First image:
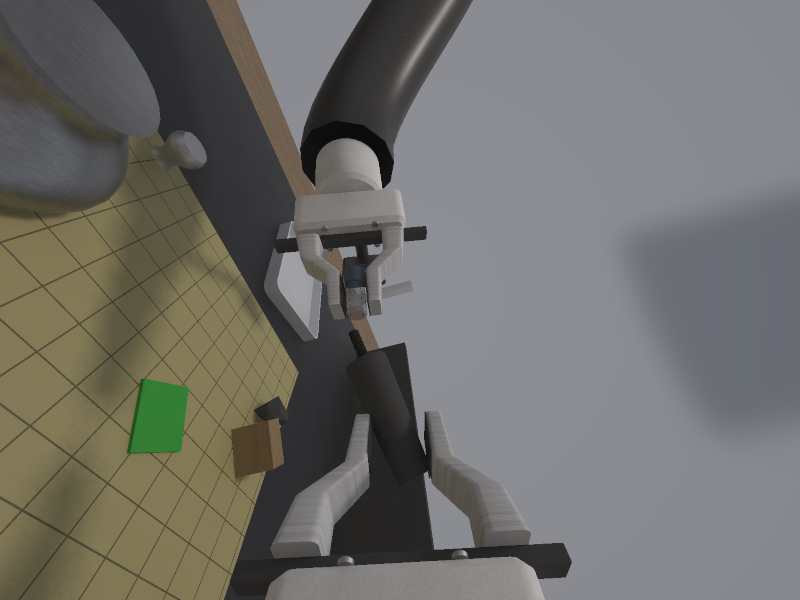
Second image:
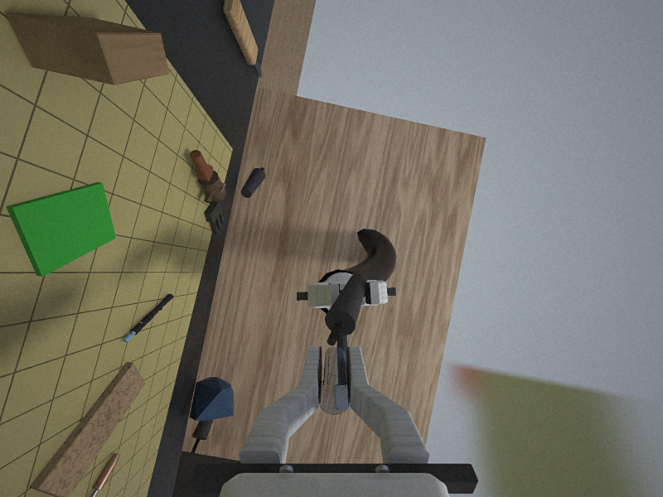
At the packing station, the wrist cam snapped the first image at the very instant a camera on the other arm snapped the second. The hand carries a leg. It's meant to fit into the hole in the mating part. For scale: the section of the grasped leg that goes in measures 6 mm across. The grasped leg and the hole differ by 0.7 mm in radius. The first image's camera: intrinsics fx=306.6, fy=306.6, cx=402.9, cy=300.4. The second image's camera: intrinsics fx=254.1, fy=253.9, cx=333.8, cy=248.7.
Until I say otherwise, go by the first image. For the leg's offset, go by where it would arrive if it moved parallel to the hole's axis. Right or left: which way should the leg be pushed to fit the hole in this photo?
It should be pushed to the right.

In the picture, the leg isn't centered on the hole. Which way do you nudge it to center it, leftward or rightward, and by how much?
Rightward, 2.9 mm

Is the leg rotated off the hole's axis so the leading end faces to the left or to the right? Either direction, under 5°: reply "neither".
left

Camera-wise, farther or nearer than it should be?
Nearer

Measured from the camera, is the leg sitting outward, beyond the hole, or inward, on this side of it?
Inward
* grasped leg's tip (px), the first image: [353, 332]
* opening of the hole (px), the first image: [357, 315]
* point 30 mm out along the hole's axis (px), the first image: [360, 363]
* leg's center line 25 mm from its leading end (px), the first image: [369, 371]
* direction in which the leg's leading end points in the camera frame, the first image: [-0.43, -0.78, 0.46]
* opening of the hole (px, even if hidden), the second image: [335, 354]
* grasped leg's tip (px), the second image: [331, 342]
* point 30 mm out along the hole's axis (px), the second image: [335, 321]
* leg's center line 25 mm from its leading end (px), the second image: [341, 318]
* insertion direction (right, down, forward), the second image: [-0.02, 0.41, -0.91]
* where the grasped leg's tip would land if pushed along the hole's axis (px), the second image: [330, 356]
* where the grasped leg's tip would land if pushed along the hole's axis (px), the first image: [352, 314]

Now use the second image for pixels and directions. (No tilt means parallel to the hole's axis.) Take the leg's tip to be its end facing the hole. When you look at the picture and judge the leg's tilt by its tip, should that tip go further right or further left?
The tip should go further right.
